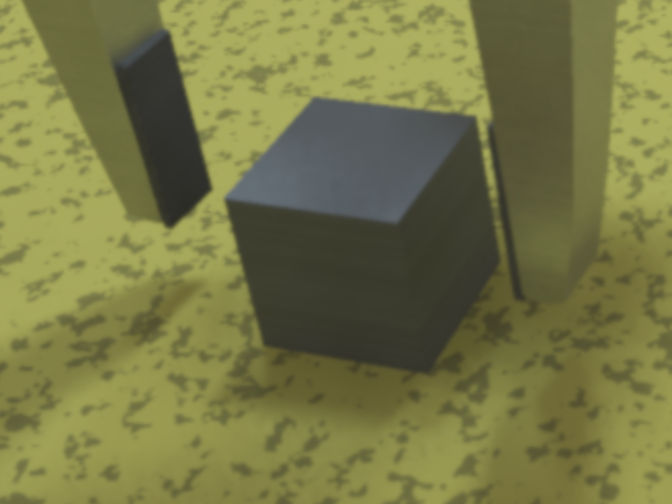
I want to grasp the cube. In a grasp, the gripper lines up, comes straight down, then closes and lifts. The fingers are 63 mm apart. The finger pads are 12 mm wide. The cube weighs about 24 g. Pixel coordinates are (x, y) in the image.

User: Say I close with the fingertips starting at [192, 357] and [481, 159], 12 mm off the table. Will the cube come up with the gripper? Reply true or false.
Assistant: true
